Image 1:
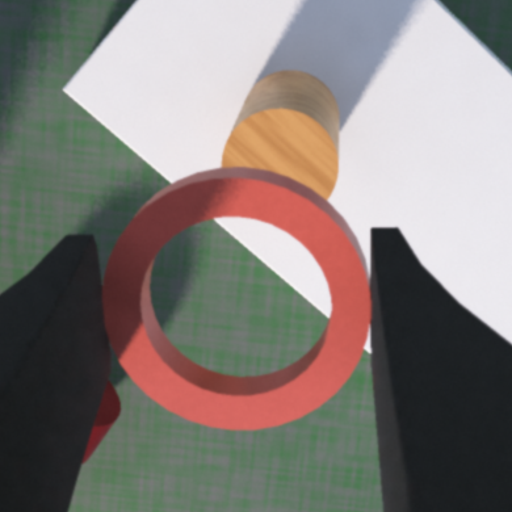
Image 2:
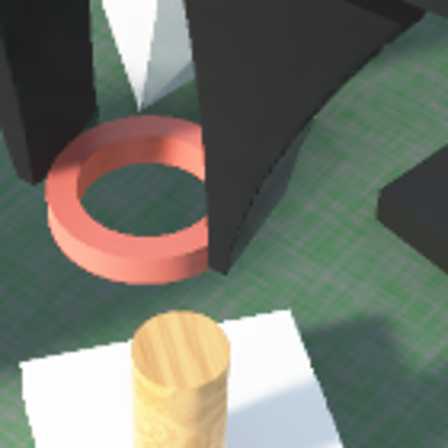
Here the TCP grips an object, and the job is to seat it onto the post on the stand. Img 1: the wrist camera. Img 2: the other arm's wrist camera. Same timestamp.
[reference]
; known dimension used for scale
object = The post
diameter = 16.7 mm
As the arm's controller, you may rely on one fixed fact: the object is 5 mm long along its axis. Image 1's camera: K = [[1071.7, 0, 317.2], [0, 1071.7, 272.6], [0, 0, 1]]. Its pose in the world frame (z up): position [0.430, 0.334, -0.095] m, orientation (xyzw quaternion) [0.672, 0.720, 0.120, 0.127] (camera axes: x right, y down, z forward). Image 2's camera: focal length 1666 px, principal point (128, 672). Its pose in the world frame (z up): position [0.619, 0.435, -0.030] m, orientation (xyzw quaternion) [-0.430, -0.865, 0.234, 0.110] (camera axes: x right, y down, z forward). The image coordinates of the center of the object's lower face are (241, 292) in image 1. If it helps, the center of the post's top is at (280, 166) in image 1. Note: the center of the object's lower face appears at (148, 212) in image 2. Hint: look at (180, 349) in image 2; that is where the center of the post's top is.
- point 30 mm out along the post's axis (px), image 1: (265, 231)
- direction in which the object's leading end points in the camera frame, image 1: [0.04, -0.33, 0.94]
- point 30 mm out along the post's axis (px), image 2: (184, 216)
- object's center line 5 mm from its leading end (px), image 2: (148, 186)
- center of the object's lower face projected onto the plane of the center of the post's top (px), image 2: (148, 365)
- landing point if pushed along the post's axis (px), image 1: (262, 206)
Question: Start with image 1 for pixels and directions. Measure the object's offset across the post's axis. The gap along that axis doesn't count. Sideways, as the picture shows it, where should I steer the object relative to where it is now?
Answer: Further right
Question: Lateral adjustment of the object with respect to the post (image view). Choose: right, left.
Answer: Right
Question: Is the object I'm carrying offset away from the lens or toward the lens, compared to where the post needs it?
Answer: It's offset away from the lens.
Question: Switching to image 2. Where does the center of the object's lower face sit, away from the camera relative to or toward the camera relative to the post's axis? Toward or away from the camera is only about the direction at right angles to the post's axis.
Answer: toward
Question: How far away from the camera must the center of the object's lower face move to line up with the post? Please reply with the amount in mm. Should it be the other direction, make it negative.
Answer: 3.6
